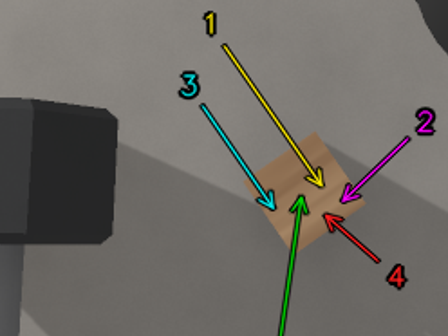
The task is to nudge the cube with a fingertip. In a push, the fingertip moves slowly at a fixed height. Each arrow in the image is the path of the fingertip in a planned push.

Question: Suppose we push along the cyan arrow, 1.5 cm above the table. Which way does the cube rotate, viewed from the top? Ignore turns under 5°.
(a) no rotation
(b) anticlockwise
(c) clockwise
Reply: b
